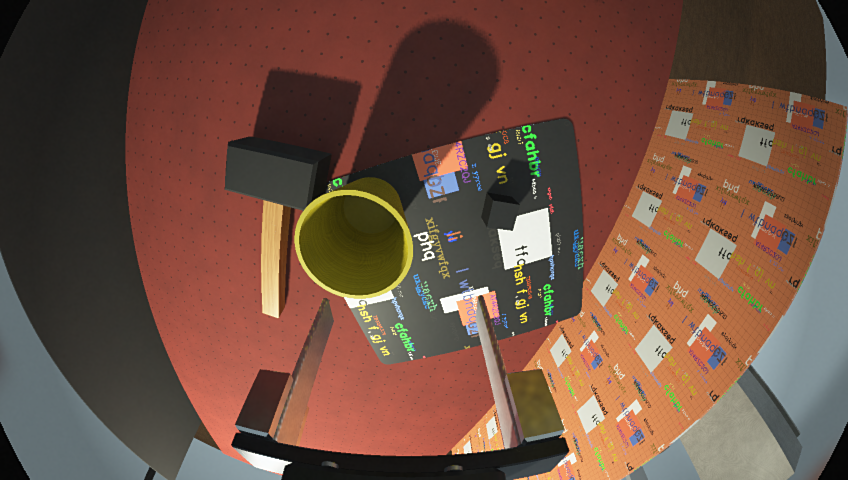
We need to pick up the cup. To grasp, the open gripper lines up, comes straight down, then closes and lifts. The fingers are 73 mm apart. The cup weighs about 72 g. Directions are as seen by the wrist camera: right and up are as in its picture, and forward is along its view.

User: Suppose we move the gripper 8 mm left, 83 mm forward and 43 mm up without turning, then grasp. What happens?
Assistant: It's held firmly, and lifts cleanly.

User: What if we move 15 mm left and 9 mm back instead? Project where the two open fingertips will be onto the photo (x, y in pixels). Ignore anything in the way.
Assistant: (296, 312) and (446, 312)

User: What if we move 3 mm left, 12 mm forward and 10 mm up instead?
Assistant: (333, 287) and (467, 284)

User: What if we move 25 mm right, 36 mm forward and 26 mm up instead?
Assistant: (387, 255) and (504, 251)

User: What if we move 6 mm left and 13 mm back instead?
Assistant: (312, 315) and (468, 314)
